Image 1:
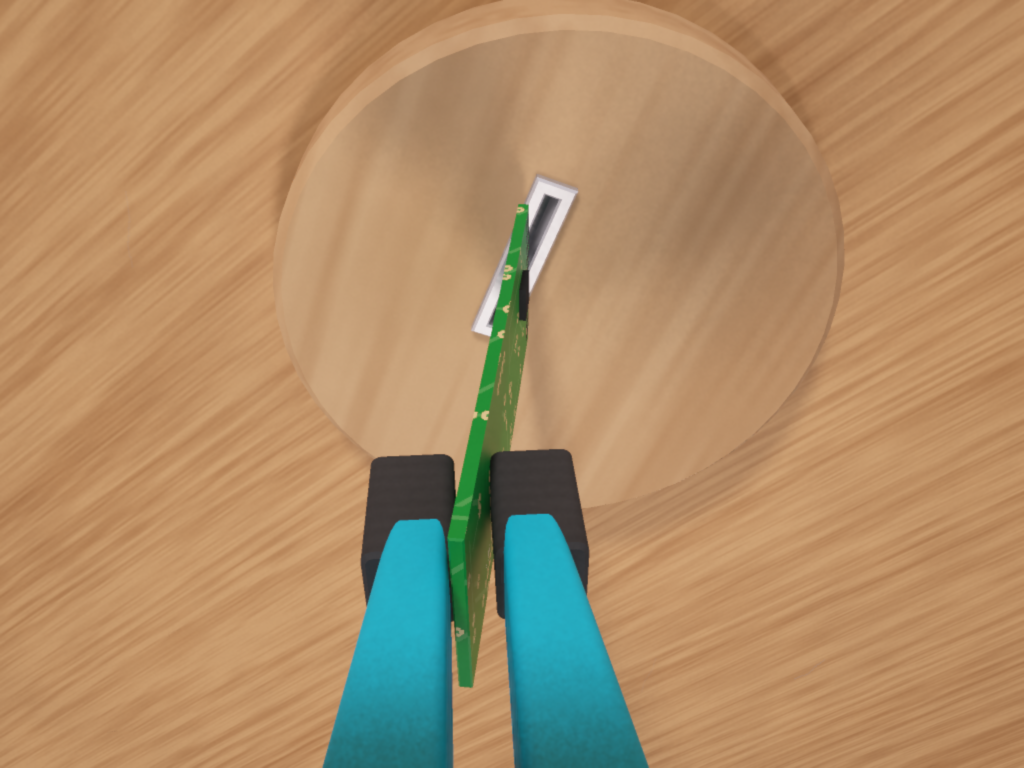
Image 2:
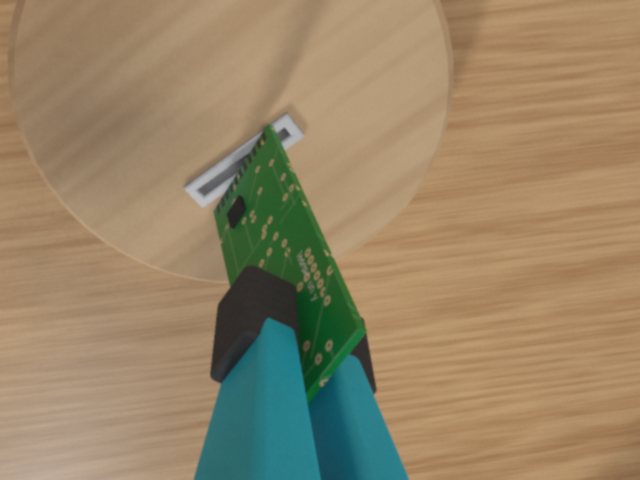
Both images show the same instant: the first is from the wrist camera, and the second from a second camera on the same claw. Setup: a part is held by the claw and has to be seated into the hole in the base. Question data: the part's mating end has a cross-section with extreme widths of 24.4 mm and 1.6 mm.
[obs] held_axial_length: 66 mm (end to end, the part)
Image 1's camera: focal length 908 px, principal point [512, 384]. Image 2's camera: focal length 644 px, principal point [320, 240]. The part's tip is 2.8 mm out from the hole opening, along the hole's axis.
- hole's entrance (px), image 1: [522, 265]
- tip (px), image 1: [523, 273]
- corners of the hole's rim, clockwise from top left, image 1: [545, 195], [559, 200], [501, 329], [488, 325]
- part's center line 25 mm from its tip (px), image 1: [506, 370]
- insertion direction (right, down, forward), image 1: [-0.03, -0.60, 0.80]
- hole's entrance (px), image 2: [243, 163]
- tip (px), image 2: [242, 169]
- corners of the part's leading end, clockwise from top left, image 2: [267, 122], [273, 126], [219, 213], [213, 210]
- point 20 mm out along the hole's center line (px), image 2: [245, 207]
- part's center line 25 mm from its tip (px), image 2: [262, 231]
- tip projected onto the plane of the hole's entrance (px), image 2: [242, 164]
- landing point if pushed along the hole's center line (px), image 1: [522, 264]
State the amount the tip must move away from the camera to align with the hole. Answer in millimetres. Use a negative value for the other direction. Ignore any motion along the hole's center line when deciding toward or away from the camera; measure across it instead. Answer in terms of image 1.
0.3
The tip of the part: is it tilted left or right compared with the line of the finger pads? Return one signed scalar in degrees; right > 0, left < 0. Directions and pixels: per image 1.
10
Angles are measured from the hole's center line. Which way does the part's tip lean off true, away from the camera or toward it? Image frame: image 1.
Toward
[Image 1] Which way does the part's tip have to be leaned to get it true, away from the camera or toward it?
Away
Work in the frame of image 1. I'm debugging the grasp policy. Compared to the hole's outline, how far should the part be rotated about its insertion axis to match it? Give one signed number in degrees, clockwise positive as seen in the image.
21°
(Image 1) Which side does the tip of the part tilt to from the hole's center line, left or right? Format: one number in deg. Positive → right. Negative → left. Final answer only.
8
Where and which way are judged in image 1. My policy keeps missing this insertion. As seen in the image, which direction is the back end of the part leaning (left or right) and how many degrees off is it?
Left, 8 degrees
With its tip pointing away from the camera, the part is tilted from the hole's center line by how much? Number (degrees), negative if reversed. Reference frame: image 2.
-2
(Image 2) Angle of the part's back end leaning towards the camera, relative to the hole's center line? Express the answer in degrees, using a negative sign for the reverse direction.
-2
